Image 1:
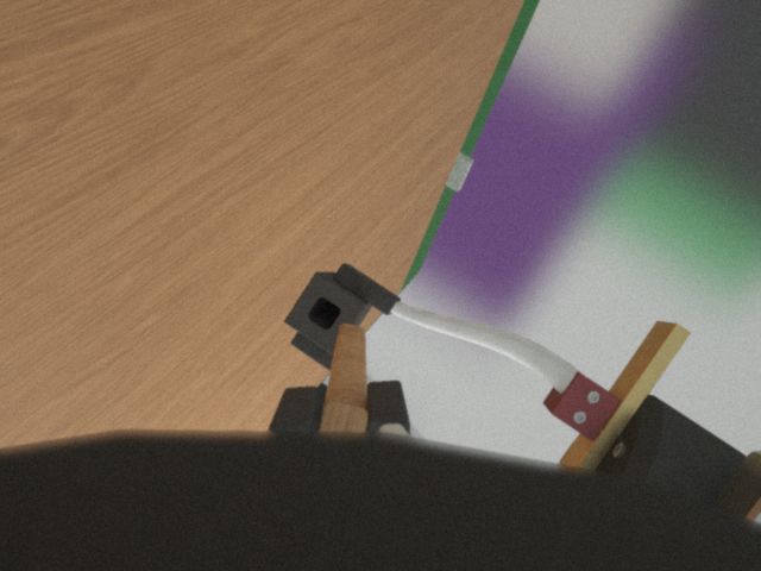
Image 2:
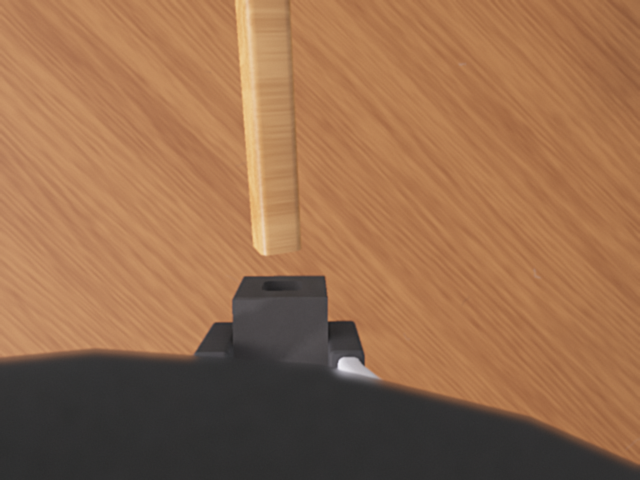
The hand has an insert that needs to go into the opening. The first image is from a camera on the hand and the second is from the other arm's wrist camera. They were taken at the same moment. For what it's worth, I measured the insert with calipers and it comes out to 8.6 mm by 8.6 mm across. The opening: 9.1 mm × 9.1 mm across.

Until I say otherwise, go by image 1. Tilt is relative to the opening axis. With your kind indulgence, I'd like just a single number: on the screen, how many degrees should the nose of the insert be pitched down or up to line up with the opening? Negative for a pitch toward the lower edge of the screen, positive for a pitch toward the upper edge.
-6°
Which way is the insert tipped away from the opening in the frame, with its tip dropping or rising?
rising
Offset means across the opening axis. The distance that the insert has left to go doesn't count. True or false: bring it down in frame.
False
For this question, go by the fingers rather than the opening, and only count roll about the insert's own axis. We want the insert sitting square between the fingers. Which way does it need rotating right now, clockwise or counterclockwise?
It needs rotating counterclockwise, by 17°.
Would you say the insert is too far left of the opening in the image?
No
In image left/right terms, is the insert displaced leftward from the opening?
No
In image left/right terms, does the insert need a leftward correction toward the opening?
Yes
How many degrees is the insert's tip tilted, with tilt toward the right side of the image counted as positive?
-6°
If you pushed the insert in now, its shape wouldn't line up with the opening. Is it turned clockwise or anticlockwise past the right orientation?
It's turned anticlockwise past it.
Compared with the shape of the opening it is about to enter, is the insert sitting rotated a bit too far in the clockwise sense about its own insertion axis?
No
